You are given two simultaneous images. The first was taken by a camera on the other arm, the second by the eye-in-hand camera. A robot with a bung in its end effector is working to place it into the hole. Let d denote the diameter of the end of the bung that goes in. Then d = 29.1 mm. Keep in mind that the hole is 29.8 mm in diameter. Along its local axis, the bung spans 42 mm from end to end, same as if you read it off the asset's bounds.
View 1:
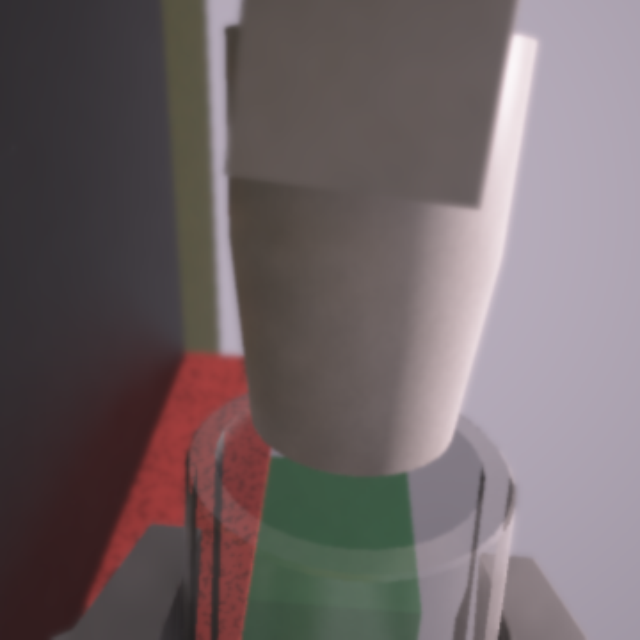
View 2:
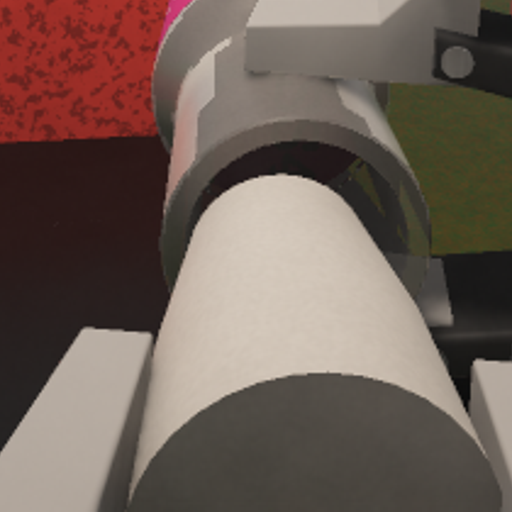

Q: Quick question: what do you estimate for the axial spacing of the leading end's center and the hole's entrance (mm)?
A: 3.2 mm

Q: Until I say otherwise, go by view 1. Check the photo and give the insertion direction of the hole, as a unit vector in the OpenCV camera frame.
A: [-0.05, 0.98, 0.20]

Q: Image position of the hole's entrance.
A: (348, 452)

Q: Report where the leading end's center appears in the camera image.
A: (351, 413)

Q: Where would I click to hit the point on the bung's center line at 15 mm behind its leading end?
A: (359, 290)

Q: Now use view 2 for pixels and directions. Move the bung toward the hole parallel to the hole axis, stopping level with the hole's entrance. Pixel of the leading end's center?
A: (276, 246)

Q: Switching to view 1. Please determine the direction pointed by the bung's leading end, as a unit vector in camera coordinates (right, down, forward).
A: [-0.05, 0.98, 0.21]

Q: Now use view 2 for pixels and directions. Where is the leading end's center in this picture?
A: (278, 259)

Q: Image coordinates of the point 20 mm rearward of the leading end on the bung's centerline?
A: (291, 363)

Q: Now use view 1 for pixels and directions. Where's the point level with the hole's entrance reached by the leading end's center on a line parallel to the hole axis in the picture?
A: (349, 438)

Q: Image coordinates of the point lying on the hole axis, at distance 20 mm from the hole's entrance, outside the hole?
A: (361, 282)

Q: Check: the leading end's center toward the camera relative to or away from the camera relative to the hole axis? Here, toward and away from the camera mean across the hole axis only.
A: Away

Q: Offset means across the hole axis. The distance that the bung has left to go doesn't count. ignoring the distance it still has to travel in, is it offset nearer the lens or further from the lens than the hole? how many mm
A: further from the lens, 2.7 mm

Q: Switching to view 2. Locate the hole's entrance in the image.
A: (296, 247)

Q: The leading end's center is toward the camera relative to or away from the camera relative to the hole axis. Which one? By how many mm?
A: Toward, 0.6 mm
